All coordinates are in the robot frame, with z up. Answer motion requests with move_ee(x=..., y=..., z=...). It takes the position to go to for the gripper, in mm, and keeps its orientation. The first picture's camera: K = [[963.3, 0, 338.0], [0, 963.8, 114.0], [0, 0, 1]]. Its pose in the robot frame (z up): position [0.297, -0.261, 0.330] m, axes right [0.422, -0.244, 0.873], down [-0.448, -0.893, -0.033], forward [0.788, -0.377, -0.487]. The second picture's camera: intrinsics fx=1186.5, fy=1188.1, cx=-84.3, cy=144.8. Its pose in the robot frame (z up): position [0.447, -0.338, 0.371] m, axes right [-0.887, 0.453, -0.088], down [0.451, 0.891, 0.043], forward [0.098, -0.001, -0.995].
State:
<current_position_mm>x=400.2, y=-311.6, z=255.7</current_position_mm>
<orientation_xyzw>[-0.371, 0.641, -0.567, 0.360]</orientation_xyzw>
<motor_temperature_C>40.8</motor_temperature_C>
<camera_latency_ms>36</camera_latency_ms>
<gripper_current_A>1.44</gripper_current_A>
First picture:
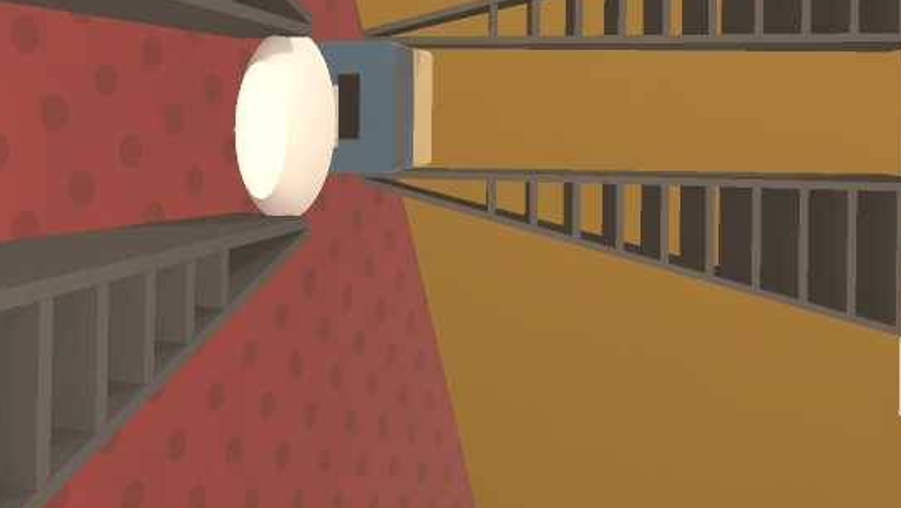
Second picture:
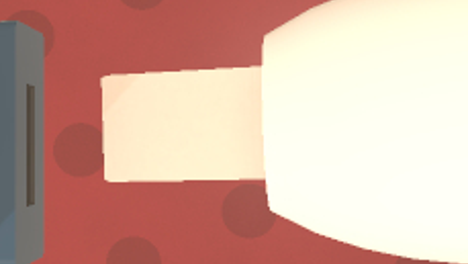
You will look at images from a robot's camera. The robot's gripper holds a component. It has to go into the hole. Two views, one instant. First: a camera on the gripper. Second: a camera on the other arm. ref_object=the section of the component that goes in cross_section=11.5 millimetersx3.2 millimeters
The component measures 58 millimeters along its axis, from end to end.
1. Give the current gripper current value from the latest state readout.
1.44 A

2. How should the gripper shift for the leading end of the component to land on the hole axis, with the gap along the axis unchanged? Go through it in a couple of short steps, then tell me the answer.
Now at x=400.2, y=-311.6, z=255.7
Move by x=0.9, y=1.5, z=0.8
x: 400.2 + 0.9 = 401.1
y: -311.6 + 1.5 = -310.1
z: 255.7 + 0.8 = 256.5
Answer: move_ee(x=401.1, y=-310.1, z=256.5)
